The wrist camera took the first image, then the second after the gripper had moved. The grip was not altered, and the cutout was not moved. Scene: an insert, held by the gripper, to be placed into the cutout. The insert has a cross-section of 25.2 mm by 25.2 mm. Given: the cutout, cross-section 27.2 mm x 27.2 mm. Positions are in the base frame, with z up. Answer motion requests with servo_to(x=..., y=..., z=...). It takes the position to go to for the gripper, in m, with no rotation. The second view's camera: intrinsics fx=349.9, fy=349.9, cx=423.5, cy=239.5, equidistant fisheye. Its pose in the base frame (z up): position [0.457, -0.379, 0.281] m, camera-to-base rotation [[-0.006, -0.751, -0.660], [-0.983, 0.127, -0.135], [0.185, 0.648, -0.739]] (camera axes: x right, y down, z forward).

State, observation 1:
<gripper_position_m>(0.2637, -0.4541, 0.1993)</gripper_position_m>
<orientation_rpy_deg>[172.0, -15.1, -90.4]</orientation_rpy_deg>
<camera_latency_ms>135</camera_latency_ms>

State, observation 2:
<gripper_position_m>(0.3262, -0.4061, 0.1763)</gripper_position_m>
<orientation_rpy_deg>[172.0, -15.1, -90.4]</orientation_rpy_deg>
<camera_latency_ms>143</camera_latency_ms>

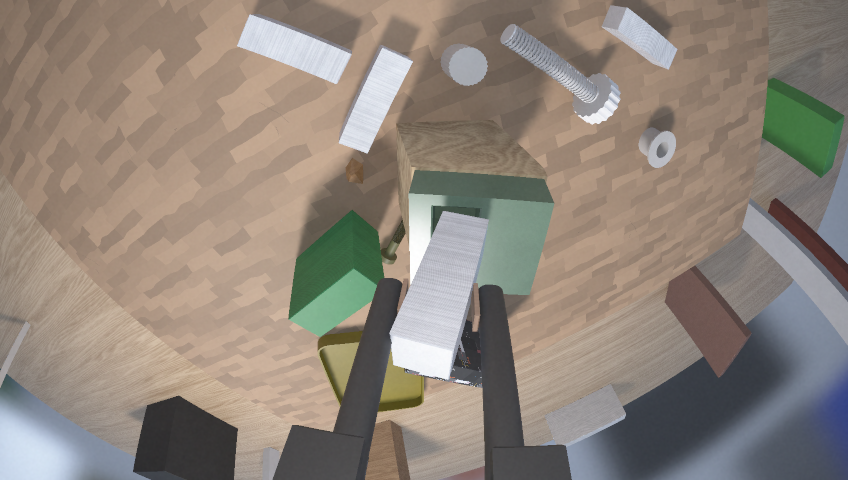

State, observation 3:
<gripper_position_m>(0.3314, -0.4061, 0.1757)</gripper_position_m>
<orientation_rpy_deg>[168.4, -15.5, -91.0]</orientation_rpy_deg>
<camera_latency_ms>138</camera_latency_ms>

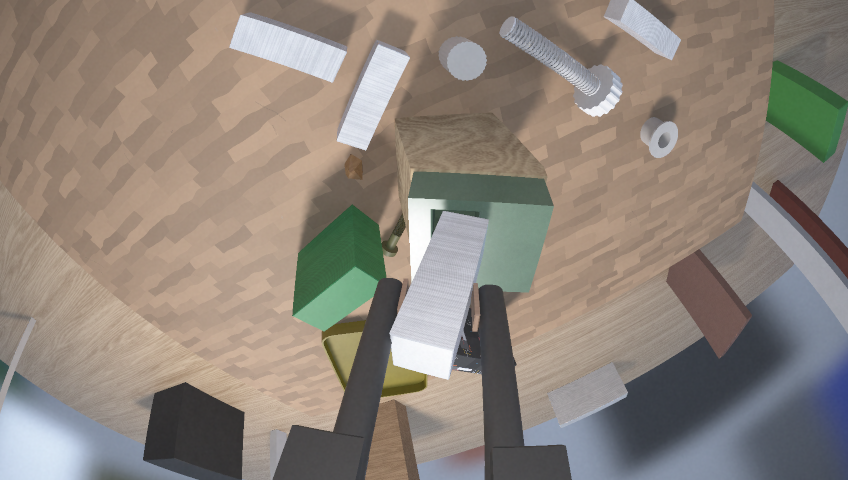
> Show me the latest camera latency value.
138 ms
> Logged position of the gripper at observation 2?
(0.3262, -0.4061, 0.1763)
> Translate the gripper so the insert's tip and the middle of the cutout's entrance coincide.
servo_to(x=0.3238, y=-0.4043, z=0.1637)
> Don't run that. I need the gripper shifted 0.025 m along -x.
servo_to(x=0.3064, y=-0.4061, z=0.1757)
